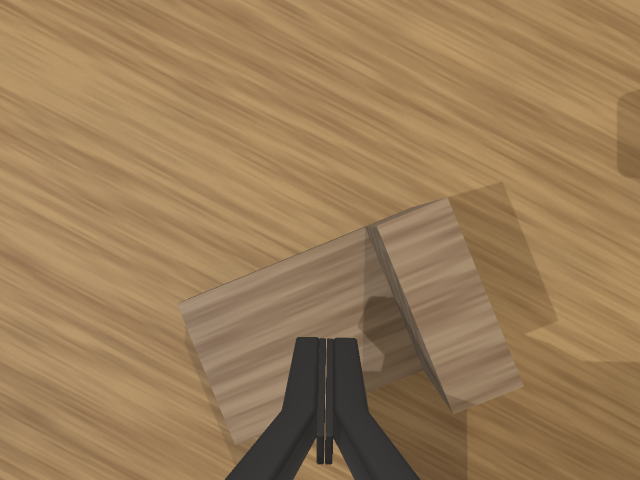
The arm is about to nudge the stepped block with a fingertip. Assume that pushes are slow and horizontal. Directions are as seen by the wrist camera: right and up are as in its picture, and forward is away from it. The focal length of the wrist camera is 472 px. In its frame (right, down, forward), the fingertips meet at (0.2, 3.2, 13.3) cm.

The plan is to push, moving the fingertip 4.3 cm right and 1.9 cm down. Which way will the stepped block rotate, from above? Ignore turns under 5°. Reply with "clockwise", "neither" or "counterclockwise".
counterclockwise

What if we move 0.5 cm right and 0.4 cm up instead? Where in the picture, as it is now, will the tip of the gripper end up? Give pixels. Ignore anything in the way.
(343, 337)

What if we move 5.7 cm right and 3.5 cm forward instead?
(484, 329)
